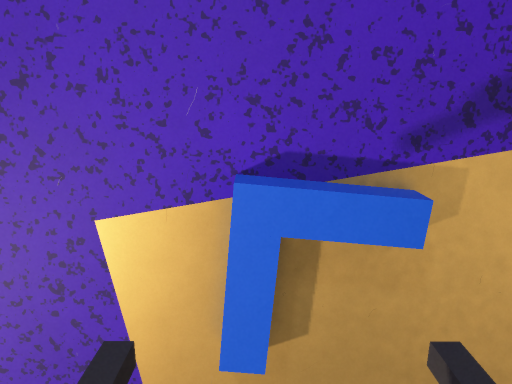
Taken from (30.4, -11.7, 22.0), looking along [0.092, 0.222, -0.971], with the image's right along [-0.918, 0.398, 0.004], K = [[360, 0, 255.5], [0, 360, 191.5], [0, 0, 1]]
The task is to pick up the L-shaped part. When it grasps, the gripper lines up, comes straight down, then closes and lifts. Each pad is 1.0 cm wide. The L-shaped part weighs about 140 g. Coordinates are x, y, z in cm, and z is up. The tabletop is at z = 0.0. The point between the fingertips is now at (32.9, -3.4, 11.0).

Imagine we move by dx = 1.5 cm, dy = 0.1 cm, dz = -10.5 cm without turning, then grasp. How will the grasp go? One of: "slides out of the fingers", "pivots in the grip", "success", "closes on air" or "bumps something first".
success
